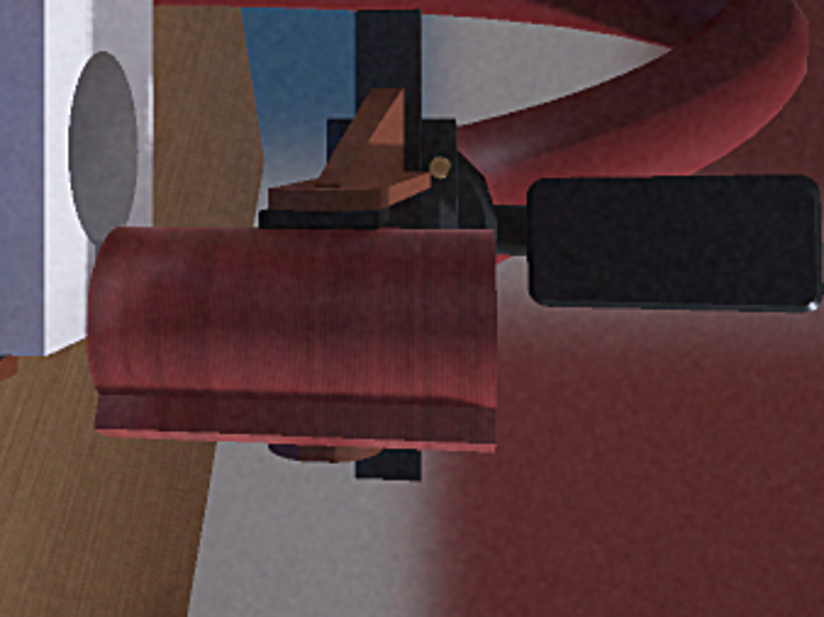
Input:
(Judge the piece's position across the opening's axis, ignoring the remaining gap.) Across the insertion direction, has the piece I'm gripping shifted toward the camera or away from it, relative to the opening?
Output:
It has shifted away from the camera.
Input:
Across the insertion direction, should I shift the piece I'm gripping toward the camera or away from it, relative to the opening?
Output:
I should shift it toward the camera.
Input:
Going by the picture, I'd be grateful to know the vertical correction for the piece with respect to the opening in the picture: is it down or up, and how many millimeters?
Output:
Up, 19 mm
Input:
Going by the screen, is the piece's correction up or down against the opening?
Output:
The correction is up on the screen.
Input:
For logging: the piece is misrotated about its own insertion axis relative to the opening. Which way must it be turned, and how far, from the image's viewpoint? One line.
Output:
counterclockwise 25 degrees
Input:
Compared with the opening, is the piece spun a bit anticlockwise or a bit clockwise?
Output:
clockwise
